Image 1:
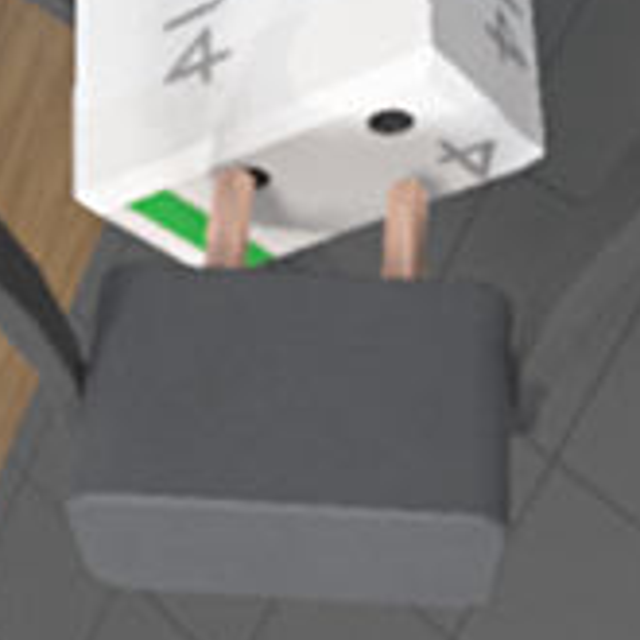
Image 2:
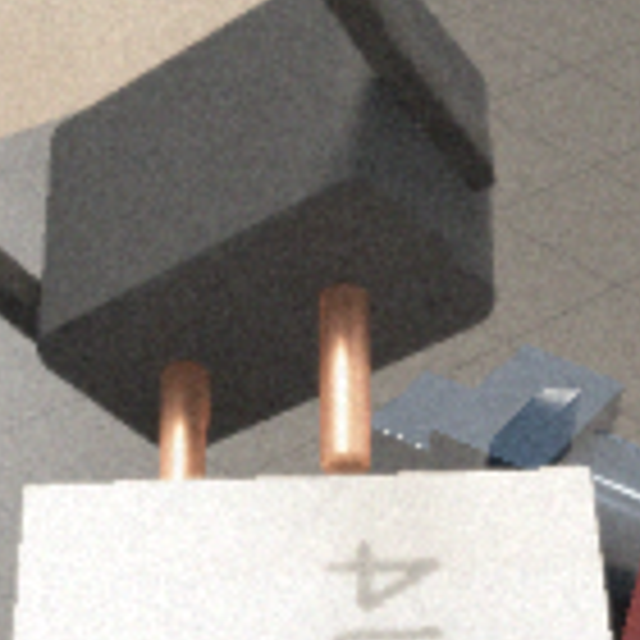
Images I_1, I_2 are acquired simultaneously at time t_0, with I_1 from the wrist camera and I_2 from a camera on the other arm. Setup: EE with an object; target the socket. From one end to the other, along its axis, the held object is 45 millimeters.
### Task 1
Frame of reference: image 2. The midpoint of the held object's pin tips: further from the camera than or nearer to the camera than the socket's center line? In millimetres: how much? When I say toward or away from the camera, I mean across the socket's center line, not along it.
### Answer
further, 2.0 mm

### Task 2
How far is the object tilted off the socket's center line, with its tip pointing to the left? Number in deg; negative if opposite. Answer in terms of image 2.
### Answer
+1

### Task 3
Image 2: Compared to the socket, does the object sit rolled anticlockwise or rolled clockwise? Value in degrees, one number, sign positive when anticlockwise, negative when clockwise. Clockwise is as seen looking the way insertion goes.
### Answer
-34

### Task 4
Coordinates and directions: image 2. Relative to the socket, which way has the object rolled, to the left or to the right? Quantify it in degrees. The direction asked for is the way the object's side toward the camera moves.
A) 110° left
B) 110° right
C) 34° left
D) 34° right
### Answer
C

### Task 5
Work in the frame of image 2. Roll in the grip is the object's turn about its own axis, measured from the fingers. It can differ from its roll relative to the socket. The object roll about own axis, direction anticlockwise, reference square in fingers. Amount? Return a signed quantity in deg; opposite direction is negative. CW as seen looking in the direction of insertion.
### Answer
0

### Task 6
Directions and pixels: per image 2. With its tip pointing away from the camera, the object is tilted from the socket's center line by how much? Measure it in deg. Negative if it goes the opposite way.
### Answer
+9

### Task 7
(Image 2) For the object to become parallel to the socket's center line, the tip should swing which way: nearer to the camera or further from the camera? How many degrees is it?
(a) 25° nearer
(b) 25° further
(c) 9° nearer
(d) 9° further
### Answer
c

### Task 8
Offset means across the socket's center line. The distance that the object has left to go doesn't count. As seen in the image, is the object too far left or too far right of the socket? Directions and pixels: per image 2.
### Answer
Too far right
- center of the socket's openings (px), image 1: x=317, y=150
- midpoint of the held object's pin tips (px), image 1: x=321, y=182
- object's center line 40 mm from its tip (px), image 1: x=293, y=514
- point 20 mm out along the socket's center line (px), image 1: x=324, y=318
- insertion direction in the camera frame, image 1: [-0.06, -0.95, 0.31]
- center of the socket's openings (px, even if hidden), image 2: x=247, y=512
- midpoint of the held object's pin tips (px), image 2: x=260, y=505
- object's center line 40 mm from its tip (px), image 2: x=264, y=153
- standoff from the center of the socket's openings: 2.6 mm
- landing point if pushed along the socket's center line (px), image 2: x=260, y=527
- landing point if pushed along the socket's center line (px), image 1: x=320, y=161
